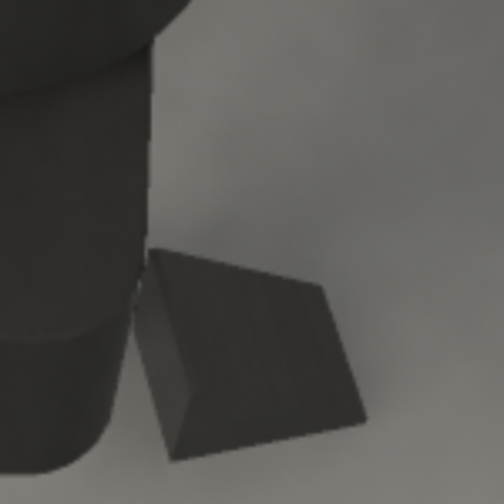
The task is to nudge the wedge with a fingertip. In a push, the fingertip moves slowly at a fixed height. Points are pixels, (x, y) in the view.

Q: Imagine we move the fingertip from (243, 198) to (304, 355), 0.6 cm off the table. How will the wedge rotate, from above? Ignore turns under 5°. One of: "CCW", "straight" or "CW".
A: CW
